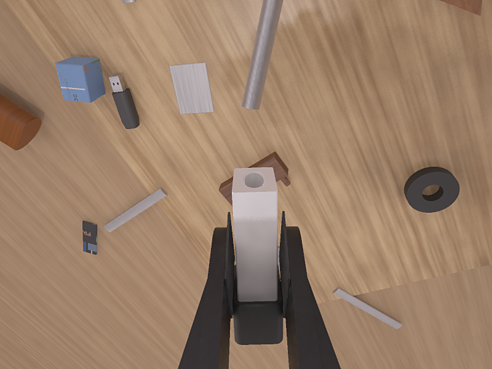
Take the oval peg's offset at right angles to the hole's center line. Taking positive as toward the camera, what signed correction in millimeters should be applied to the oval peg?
-5 mm

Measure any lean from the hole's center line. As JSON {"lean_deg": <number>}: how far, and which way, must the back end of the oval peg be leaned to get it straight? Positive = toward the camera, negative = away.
{"lean_deg": 6.4}

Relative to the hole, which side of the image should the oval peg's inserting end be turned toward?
Right

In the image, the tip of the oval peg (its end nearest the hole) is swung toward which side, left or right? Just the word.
left

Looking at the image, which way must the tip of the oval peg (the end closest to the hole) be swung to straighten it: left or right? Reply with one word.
right
